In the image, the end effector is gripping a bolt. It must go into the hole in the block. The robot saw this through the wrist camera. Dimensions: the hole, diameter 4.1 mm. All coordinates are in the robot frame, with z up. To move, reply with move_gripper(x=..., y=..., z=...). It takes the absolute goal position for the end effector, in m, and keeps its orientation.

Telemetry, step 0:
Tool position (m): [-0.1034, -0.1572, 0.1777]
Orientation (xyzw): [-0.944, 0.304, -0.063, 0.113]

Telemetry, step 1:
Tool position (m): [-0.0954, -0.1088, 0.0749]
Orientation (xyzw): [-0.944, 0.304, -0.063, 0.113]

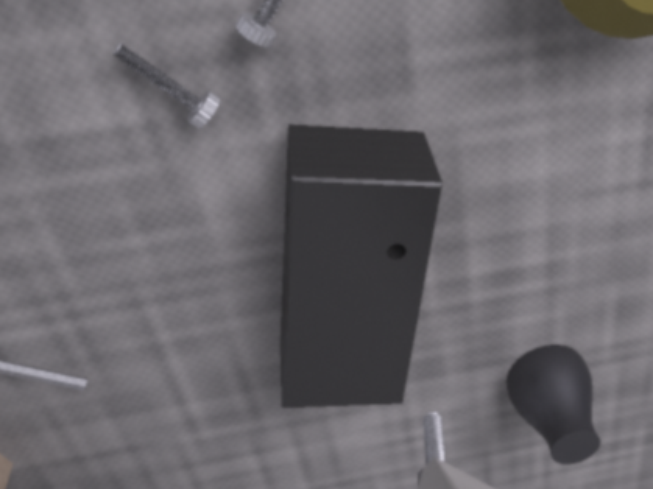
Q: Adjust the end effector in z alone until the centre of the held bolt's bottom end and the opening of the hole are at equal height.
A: move_gripper(x=-0.0954, y=-0.1088, z=0.0309)
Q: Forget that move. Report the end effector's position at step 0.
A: [-0.1034, -0.1572, 0.1777]
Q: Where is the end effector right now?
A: [-0.0954, -0.1088, 0.0749]
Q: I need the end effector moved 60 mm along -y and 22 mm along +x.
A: move_gripper(x=-0.0734, y=-0.1688, z=0.0749)
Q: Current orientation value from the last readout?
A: [-0.944, 0.304, -0.063, 0.113]
